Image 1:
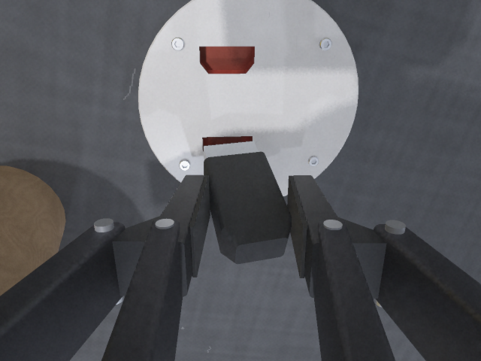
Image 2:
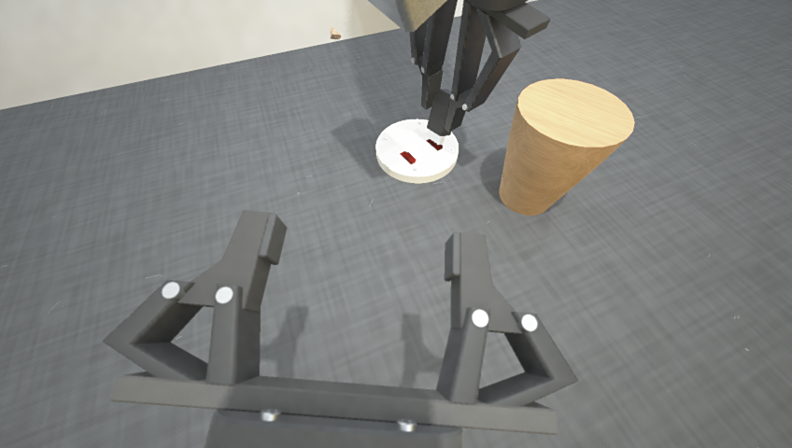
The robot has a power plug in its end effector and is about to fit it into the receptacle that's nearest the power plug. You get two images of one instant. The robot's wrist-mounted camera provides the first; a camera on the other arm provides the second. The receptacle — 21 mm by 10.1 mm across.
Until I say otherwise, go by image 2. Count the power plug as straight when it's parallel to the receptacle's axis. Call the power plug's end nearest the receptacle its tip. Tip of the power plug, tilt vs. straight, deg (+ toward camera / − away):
19.9°
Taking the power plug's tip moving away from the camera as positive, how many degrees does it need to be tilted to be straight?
19.9°
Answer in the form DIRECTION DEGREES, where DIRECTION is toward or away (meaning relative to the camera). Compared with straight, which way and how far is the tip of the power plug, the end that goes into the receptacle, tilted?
toward 19.9
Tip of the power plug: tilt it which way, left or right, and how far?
8.1° to the right
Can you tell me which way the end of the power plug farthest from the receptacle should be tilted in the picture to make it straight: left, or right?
Left
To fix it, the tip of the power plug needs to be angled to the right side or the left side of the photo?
It needs to be angled to the right side.
